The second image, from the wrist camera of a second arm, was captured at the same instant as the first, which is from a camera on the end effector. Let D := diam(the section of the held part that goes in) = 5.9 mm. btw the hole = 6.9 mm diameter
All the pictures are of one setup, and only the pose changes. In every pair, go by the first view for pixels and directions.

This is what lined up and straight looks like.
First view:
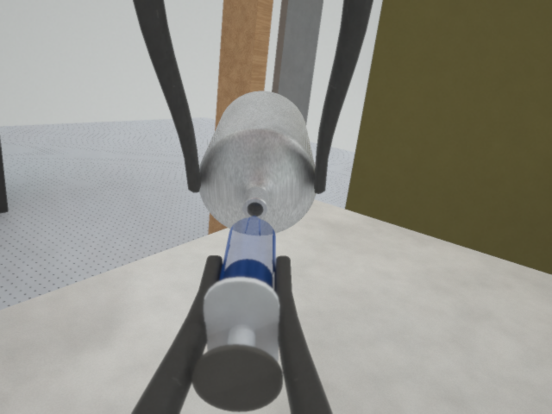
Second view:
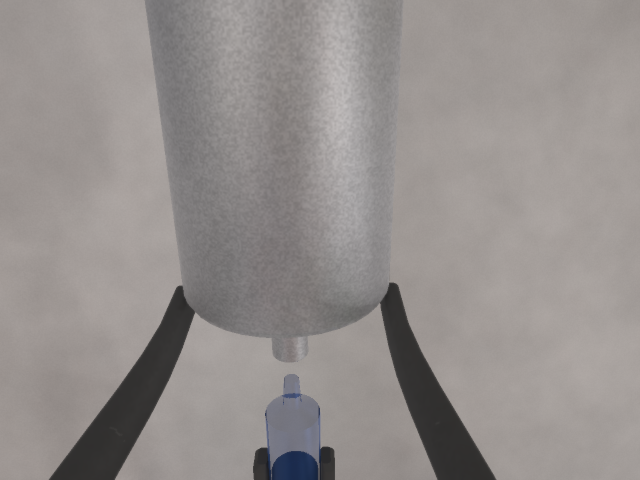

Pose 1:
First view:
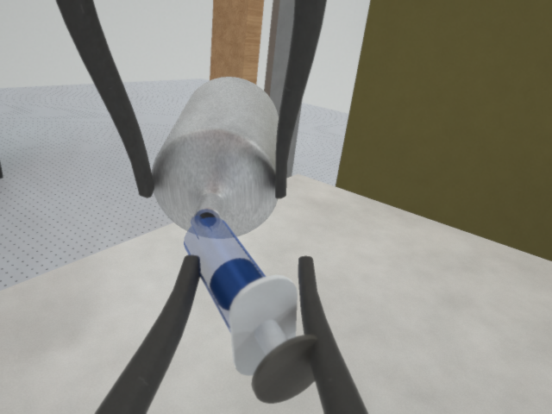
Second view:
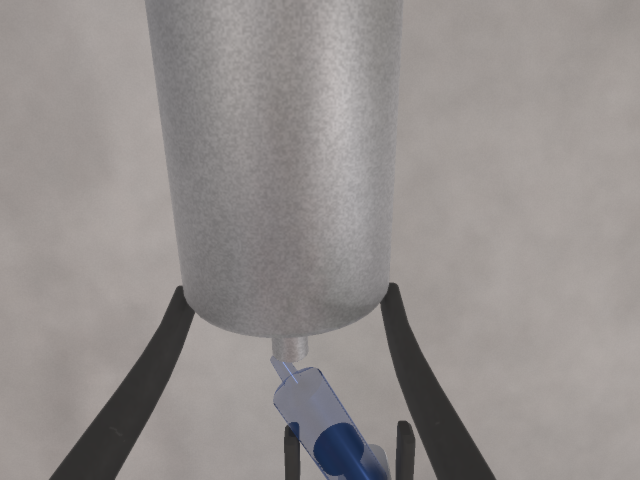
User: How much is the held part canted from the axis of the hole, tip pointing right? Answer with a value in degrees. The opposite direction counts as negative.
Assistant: -26

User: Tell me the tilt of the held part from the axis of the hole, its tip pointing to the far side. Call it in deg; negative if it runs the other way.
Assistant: 10

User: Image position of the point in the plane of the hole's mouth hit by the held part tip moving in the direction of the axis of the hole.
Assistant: (196, 219)
